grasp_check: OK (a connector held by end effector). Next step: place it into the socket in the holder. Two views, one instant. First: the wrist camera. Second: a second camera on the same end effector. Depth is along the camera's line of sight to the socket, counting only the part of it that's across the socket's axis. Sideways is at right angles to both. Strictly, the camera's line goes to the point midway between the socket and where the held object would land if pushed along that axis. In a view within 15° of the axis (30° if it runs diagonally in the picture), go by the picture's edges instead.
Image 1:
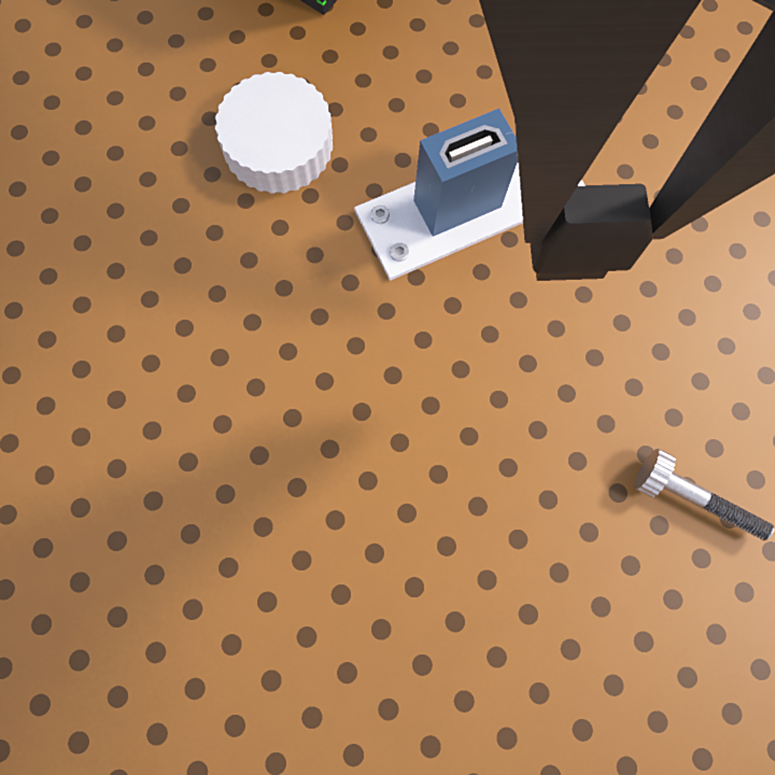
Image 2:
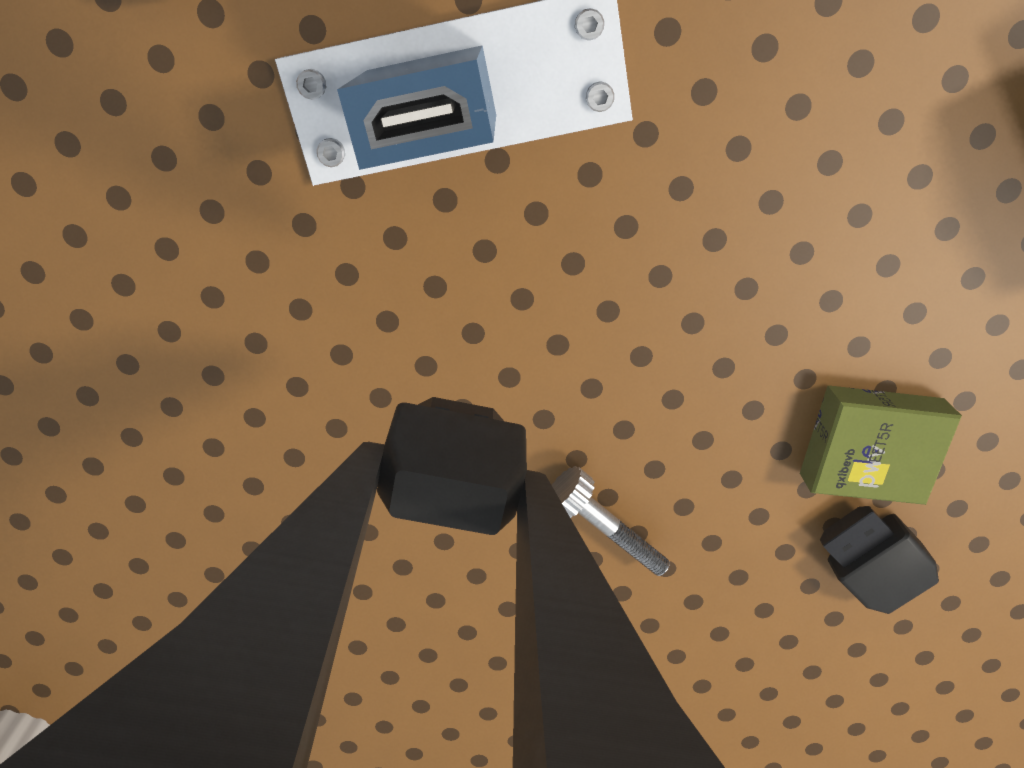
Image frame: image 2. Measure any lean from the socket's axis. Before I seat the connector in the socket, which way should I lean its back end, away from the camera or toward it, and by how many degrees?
Away from the camera, by 2 degrees.
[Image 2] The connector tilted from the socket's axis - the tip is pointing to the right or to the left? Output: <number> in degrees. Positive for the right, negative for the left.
1
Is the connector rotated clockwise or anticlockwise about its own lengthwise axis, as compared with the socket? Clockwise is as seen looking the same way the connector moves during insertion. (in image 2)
clockwise
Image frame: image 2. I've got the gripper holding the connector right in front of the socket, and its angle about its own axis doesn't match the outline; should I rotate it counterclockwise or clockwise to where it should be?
Rotate it 23° counterclockwise.
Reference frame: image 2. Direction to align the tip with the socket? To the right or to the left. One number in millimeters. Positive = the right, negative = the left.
-18
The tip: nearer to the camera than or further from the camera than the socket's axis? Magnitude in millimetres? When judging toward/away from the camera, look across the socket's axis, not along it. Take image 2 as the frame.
further, 40 mm
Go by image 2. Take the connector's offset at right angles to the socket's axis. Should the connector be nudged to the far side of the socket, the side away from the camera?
No
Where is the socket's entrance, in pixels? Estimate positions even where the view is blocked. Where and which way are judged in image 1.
(471,144)
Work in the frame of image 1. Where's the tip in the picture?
(568,270)
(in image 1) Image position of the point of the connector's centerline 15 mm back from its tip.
(587,236)
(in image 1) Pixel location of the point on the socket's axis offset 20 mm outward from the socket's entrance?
(483,92)
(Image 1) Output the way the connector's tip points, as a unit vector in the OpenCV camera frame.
[0.00, 0.28, 0.96]
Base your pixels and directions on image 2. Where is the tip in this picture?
(460,414)
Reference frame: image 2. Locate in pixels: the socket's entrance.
(416,116)
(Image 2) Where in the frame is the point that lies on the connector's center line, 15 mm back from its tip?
(454,459)
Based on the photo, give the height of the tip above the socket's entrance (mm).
17 mm
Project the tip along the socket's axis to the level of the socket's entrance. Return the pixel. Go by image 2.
(465,369)
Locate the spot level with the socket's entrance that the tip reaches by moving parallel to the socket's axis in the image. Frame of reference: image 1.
(549,300)
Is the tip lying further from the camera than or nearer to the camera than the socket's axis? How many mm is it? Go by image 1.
nearer, 32 mm
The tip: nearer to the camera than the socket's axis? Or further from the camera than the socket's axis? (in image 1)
nearer
